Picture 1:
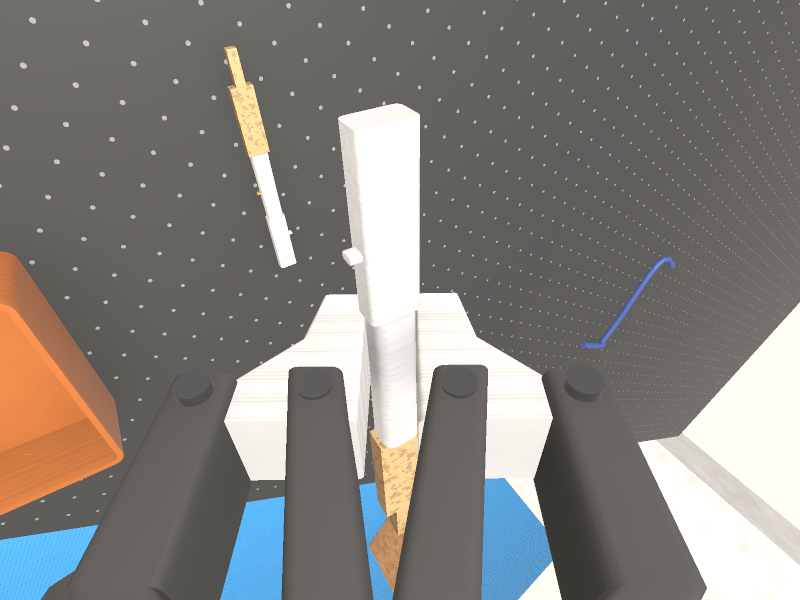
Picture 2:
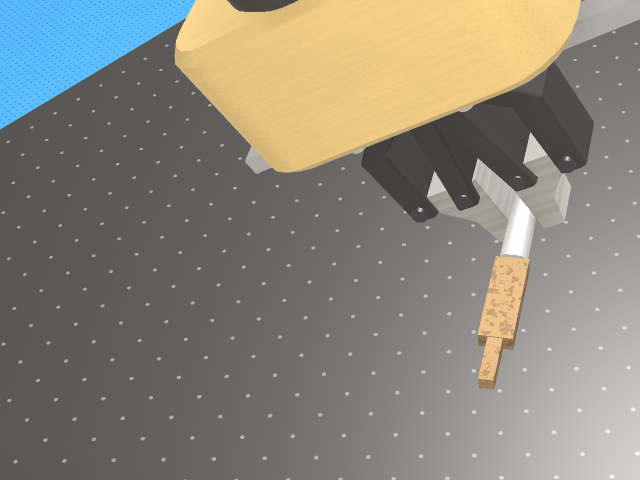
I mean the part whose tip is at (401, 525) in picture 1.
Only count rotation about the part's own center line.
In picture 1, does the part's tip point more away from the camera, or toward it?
Away
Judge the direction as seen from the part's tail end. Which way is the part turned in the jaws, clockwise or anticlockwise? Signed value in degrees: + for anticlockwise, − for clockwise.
31
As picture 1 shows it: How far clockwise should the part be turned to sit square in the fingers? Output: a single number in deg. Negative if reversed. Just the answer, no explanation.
31
